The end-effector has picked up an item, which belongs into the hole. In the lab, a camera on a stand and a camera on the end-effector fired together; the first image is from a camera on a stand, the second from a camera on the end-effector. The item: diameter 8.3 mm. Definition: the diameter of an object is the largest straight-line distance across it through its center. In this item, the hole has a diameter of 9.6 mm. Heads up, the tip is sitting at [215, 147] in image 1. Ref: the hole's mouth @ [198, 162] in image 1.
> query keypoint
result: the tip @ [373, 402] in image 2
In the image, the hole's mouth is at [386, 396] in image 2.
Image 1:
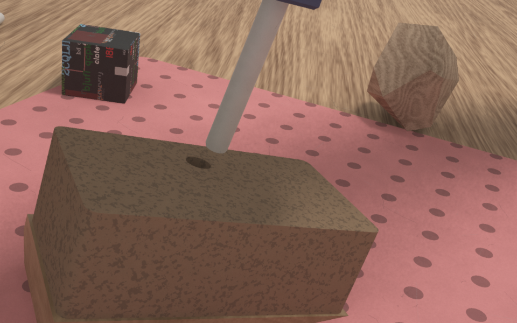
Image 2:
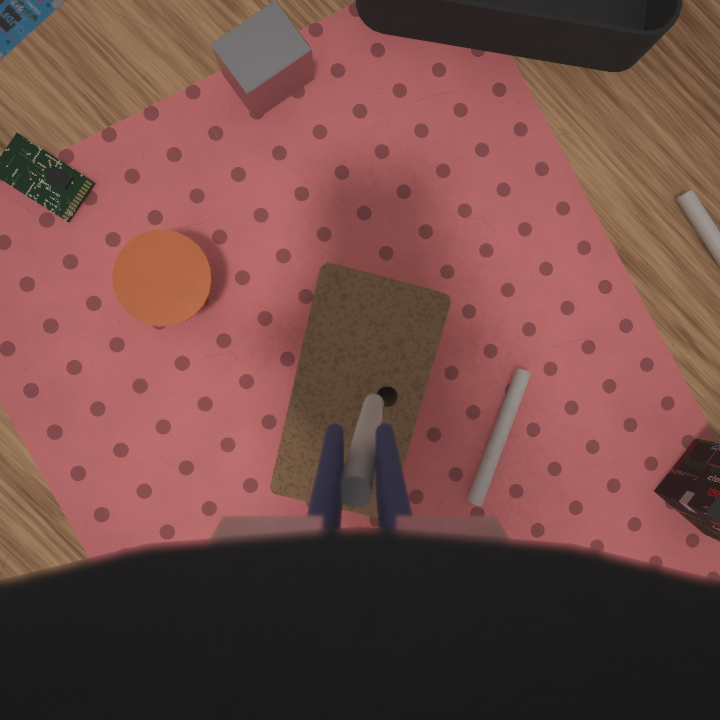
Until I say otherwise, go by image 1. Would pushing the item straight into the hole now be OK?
Not yet. Tilt the item's tail end 3° left and 4° away from the camera, pivoting on its tip. Shift the item 4.1 mm left and 4.6 mm away from the camera. Then push it straight in.
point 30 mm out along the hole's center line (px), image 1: [224, 86]
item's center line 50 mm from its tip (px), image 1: [269, 16]
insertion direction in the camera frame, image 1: [-0.33, 0.88, 0.34]
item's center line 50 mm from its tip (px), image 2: [364, 447]
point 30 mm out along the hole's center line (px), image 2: [392, 418]
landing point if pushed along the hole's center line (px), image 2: [373, 396]
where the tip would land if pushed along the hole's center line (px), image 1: [208, 170]
